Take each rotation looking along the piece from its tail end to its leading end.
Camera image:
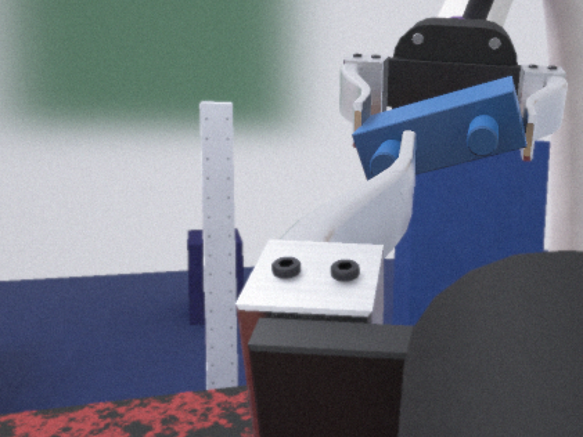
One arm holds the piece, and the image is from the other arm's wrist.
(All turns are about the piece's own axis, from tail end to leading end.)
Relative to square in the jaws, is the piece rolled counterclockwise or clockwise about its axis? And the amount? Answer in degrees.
clockwise, 20°

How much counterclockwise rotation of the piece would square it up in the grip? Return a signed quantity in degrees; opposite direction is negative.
20
